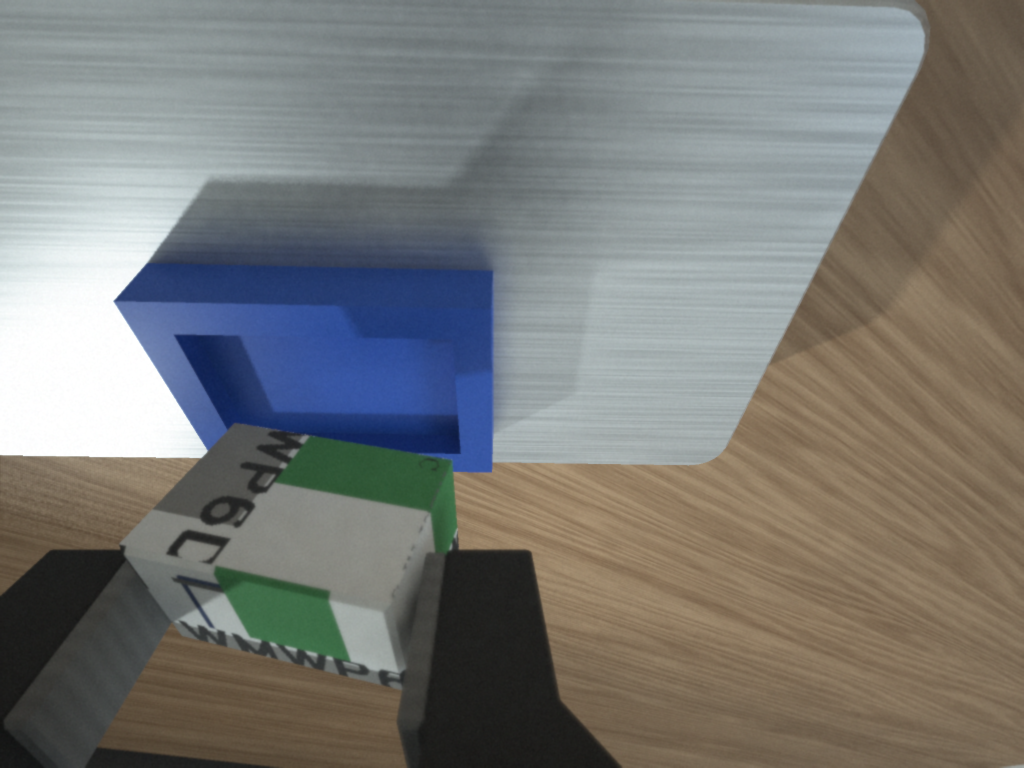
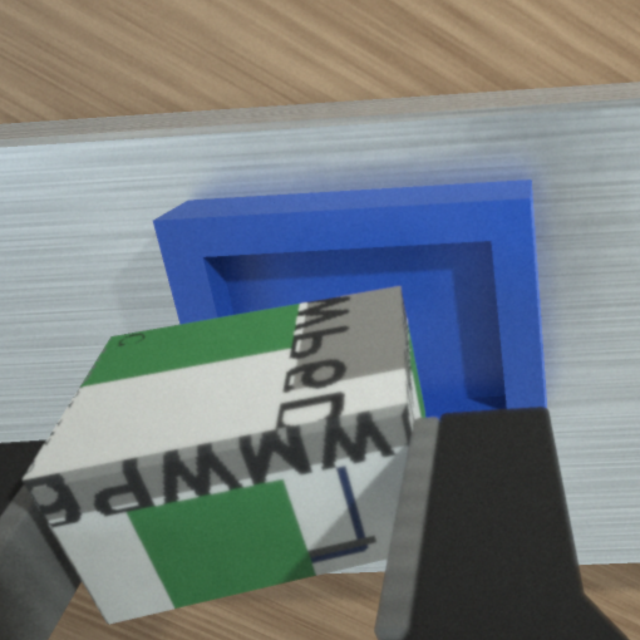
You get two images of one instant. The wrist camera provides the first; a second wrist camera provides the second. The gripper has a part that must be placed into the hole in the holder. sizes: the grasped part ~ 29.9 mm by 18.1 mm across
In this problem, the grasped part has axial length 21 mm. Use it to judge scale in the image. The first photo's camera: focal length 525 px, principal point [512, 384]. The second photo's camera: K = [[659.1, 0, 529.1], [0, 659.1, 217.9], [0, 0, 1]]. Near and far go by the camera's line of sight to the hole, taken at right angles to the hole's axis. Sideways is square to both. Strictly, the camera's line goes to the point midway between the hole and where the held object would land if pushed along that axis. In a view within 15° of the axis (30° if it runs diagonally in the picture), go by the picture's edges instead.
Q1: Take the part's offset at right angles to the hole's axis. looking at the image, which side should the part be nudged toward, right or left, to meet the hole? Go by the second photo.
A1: right
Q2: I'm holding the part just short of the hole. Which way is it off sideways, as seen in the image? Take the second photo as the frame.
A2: Left.
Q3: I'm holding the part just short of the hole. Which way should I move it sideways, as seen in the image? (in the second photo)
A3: Right.
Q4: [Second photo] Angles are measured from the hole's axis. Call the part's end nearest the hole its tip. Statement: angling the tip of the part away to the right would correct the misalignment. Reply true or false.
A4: true
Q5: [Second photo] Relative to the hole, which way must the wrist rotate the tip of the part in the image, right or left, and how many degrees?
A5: Right, 14.6 degrees
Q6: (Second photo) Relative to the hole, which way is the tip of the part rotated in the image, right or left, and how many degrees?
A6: Left, 14.6 degrees
